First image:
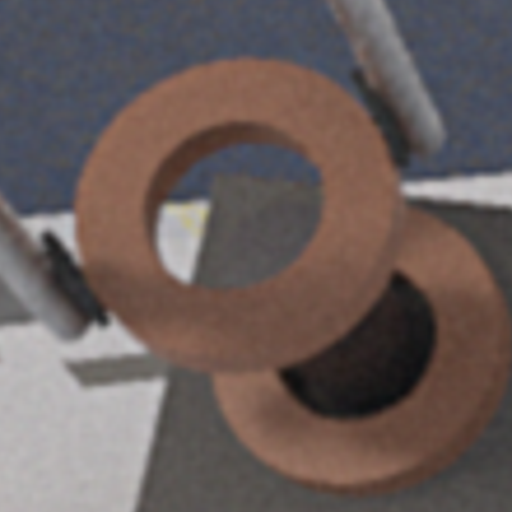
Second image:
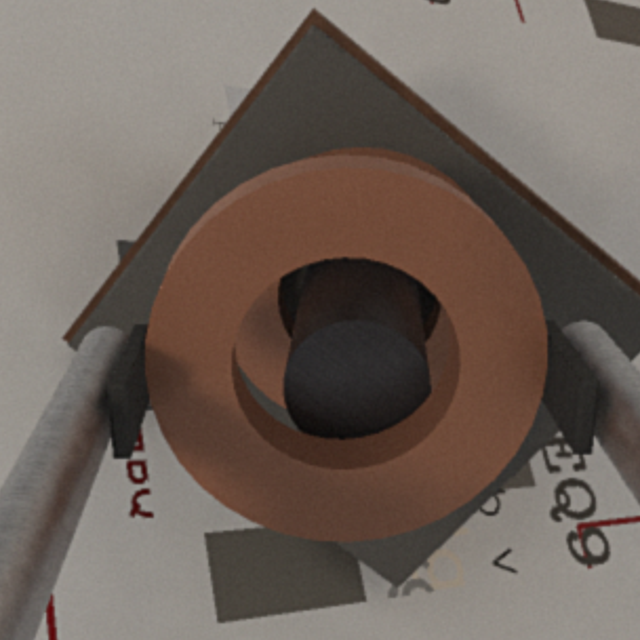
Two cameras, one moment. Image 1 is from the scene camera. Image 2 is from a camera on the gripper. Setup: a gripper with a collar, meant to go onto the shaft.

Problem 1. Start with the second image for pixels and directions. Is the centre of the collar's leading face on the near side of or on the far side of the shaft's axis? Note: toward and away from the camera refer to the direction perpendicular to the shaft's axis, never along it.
near side
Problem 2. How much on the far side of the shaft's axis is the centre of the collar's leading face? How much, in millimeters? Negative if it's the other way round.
-7.9
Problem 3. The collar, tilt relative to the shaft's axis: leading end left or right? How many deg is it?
4° left
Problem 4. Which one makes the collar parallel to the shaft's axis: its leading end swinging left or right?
right
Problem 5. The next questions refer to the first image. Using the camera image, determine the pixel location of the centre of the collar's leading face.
[247, 226]
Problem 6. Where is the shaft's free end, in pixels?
[283, 262]
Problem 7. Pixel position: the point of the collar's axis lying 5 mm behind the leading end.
[240, 214]
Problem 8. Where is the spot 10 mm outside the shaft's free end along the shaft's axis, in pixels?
[264, 242]
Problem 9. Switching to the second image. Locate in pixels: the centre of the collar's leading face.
[342, 342]
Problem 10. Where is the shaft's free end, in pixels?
[356, 390]
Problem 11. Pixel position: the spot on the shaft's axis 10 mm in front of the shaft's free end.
[355, 420]
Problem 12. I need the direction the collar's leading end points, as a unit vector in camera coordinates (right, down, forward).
[0.01, -0.34, 0.94]
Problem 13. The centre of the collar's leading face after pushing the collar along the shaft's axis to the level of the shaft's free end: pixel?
[342, 337]
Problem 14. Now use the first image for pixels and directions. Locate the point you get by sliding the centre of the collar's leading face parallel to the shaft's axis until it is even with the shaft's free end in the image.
[251, 230]
